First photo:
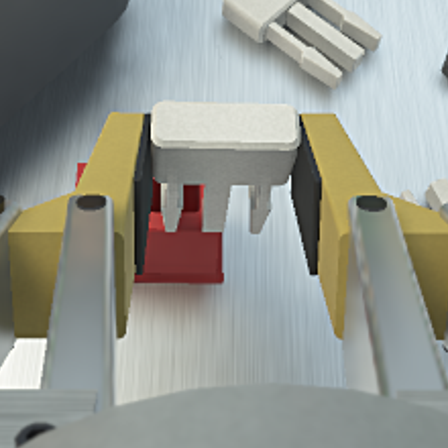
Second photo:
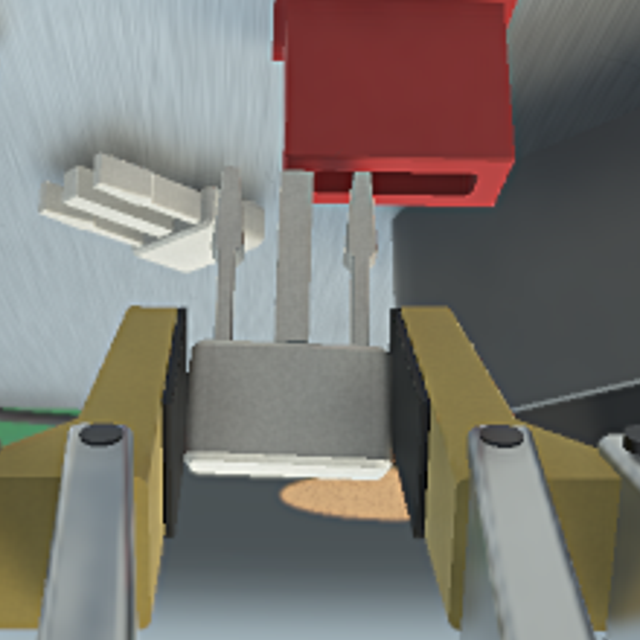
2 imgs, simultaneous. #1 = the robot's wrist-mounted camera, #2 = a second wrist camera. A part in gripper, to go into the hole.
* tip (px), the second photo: (296, 179)
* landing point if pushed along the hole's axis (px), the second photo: (296, 162)
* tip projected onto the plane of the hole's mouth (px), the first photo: (212, 223)
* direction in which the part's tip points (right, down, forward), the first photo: [-0.05, 0.56, 0.82]
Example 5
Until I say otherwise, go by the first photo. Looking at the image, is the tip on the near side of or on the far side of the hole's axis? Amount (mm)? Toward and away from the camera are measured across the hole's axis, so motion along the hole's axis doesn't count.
7.3 mm to the near side
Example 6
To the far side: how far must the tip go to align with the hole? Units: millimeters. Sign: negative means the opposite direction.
7.3
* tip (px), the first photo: (212, 218)
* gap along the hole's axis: 2.8 mm
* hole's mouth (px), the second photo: (393, 183)
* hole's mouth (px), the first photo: (147, 195)
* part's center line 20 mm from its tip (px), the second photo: (292, 303)
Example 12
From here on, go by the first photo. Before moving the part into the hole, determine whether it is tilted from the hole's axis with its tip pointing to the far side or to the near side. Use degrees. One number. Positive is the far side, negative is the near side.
0
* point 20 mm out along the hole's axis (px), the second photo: (397, 303)
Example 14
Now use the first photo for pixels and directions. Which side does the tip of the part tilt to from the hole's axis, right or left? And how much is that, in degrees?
1 degree left
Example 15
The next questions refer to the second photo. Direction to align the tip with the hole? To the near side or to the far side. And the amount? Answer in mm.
8.2 mm to the far side
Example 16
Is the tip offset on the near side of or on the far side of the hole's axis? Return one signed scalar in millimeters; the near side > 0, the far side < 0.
8.2
